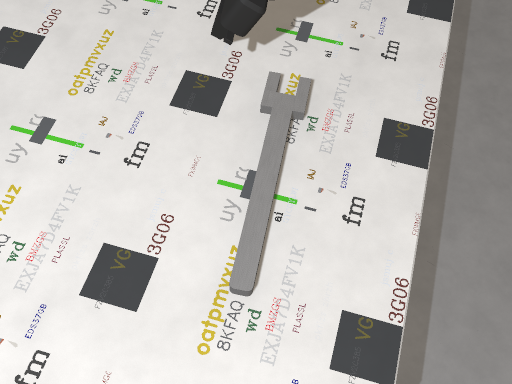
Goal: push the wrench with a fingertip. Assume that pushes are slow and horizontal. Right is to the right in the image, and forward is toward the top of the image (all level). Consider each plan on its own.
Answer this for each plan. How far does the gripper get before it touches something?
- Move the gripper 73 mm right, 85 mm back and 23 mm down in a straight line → About 85 mm
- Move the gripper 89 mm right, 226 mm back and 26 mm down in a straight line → About 149 mm
